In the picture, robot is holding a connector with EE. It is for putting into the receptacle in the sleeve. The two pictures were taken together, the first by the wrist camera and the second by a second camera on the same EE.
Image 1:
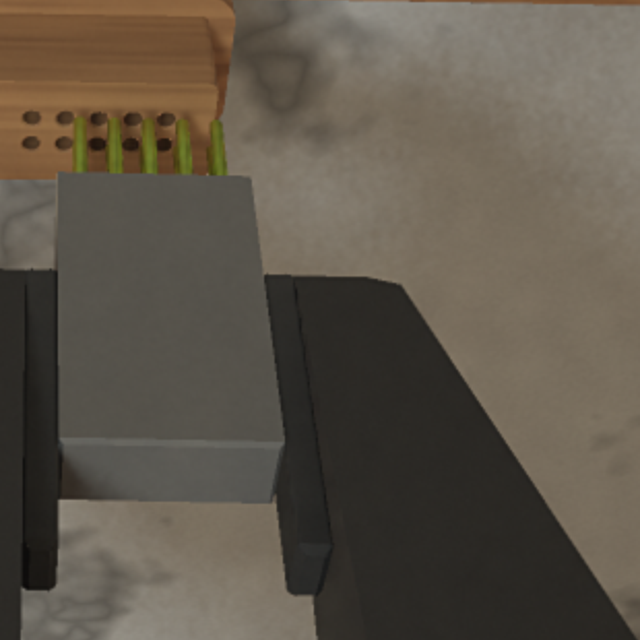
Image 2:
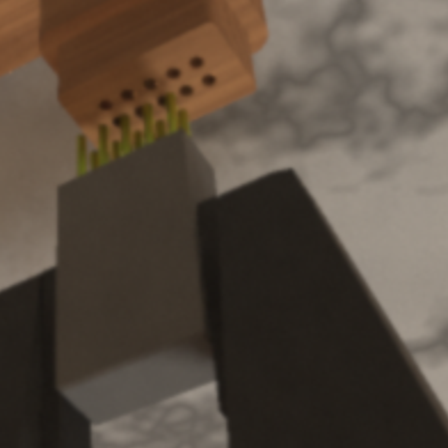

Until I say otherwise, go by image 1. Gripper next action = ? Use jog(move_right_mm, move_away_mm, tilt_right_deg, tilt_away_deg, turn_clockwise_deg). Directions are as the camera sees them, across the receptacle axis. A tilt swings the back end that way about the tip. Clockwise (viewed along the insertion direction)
jog(-3.6, 0.7, 1, 0, 0)
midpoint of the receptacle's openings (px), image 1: x=98, y=132
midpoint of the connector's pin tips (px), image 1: x=146, y=136
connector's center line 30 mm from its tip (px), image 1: x=166, y=452
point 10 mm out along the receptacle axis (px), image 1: x=102, y=224
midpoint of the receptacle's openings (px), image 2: x=156, y=93
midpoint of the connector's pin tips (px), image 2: x=131, y=125
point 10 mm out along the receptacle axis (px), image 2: x=161, y=163
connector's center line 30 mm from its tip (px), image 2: x=146, y=365
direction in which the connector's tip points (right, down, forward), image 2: [0.00, -0.69, 0.73]
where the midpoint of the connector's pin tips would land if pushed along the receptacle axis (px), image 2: x=131, y=115
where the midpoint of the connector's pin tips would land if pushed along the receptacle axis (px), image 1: x=145, y=122

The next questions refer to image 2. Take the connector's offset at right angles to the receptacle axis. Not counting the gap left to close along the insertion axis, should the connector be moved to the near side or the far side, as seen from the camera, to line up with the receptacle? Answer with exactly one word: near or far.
near

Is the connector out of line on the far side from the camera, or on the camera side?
On the far side from the camera, 2.6 mm.
